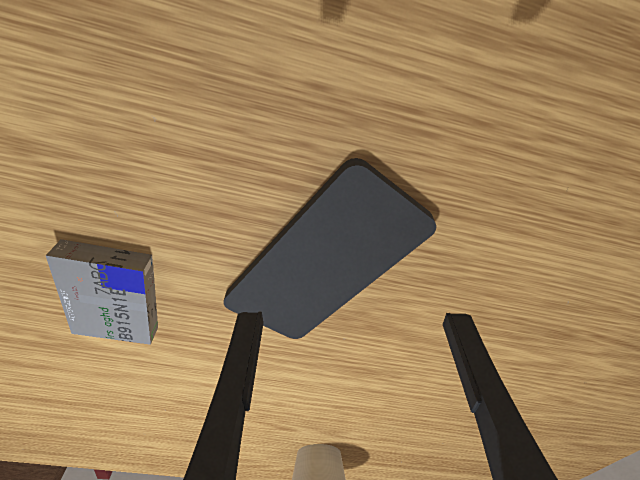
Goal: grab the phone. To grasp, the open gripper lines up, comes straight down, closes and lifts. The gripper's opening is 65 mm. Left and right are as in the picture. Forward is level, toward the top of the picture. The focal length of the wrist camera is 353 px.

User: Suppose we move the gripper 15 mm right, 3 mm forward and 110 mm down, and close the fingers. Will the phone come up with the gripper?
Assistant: No

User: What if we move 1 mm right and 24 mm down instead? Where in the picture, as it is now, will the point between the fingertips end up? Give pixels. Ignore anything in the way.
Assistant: (352, 270)

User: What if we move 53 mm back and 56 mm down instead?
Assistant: (341, 300)
